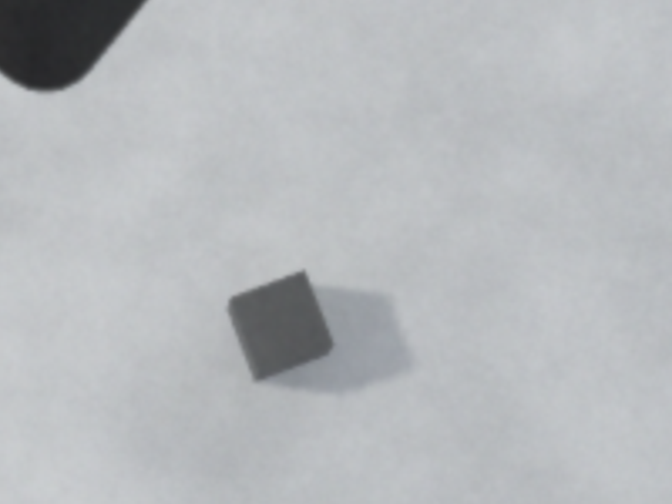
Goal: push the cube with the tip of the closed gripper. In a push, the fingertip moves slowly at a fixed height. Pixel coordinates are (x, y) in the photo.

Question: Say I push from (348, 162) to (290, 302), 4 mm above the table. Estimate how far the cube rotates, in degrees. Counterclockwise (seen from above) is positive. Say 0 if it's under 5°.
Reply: 0
